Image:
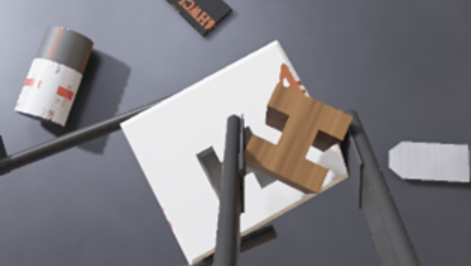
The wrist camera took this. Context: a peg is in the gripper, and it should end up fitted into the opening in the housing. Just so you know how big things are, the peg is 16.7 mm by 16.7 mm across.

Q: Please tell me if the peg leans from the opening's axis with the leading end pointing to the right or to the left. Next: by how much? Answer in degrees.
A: 0 deg
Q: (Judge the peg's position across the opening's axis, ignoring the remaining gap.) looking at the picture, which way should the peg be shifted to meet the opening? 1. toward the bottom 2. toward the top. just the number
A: 1
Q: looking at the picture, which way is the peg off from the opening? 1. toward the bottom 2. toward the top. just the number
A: 2
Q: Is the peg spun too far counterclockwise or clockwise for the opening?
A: Counterclockwise
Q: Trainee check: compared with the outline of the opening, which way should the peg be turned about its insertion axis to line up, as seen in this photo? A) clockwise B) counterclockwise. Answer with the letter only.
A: A
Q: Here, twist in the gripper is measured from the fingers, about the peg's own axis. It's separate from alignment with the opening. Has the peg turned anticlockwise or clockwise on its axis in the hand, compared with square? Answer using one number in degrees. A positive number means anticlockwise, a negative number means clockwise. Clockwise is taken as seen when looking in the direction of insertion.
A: -28
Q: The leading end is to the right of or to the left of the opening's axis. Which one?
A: right
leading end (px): [288, 149]
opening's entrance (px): [236, 167]
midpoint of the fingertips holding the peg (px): [292, 130]
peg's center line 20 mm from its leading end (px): [293, 142]
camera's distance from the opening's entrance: 15.8 cm
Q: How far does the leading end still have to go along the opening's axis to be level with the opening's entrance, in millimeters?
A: Unclear from nearly end-on: about 0 to 15 mm. A side view would help.
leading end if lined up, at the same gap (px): [235, 165]
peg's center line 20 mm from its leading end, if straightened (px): [292, 142]
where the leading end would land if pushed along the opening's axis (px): [287, 152]
